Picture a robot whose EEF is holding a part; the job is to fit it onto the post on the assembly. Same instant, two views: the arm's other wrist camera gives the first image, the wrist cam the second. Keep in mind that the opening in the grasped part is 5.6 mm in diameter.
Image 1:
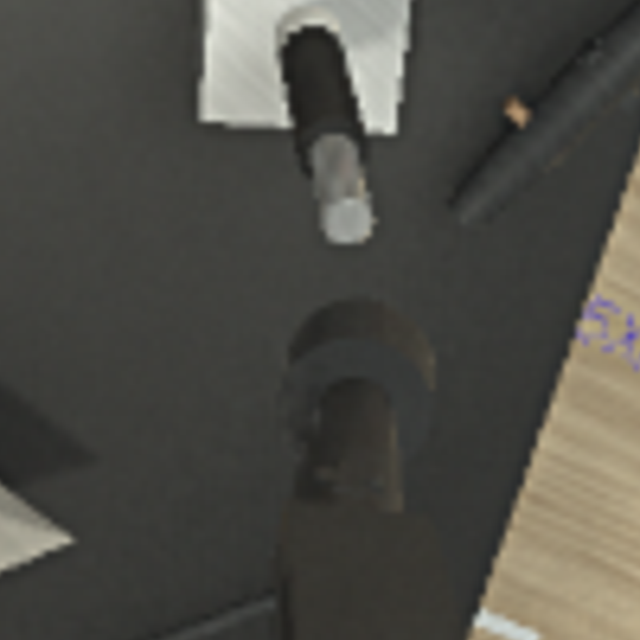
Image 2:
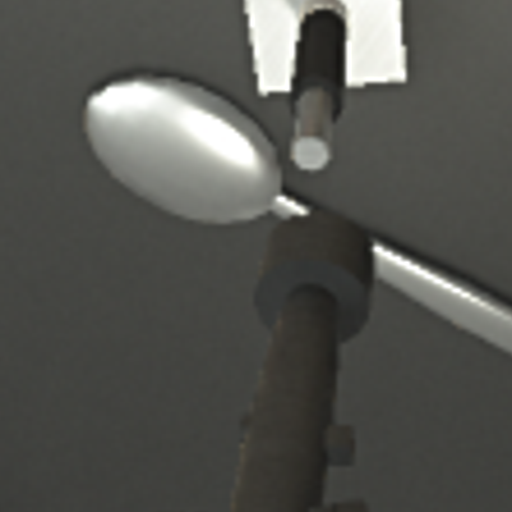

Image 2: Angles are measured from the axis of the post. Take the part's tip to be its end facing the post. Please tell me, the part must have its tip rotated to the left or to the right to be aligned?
To the left.
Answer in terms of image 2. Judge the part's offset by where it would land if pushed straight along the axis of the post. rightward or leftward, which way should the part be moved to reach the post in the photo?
leftward
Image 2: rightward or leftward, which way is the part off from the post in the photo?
rightward
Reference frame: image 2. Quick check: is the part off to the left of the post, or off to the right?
It's off to the right.
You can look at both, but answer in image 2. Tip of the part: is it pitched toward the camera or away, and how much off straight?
Toward, 9.5°
